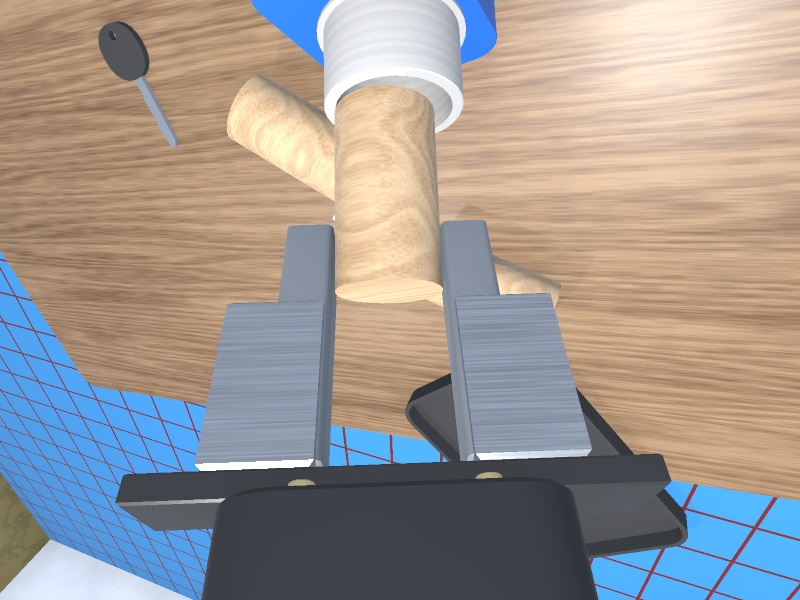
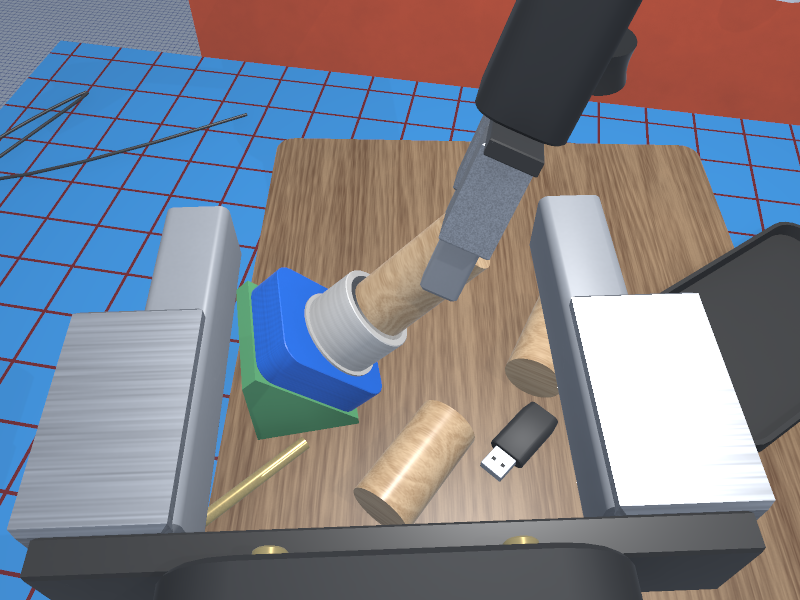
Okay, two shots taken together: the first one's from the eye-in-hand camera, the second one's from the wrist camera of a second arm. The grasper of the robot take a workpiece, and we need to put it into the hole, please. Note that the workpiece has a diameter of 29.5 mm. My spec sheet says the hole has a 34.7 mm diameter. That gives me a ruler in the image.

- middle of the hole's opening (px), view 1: [394, 110]
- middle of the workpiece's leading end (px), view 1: [384, 115]
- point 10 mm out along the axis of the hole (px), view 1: [395, 141]
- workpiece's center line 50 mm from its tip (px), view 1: [388, 278]
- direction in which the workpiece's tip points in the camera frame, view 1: [-0.03, -0.97, 0.22]
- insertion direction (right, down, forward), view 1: [-0.04, -0.98, 0.18]
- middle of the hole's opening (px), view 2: [377, 307]
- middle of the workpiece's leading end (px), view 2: [379, 308]
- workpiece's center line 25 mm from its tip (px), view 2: [418, 277]
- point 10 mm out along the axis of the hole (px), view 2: [393, 296]
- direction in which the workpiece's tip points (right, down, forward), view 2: [-0.71, 0.55, 0.45]
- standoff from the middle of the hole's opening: 0.17 cm
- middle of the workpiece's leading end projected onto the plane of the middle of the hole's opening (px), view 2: [376, 310]
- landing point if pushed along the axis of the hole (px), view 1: [384, 110]

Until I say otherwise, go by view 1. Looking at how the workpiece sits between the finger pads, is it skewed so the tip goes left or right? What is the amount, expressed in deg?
right, 0.4°

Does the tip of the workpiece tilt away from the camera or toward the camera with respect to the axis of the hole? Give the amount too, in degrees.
away, 2.3°

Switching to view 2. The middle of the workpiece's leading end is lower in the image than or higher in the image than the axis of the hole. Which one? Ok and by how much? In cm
lower, 0.07 cm

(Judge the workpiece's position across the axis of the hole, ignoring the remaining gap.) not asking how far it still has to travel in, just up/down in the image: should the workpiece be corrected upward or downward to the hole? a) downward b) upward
b

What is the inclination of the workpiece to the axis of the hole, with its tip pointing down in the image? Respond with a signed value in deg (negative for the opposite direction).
2.1

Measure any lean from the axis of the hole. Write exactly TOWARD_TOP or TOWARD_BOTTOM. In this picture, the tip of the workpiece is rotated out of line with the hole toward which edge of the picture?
TOWARD_BOTTOM
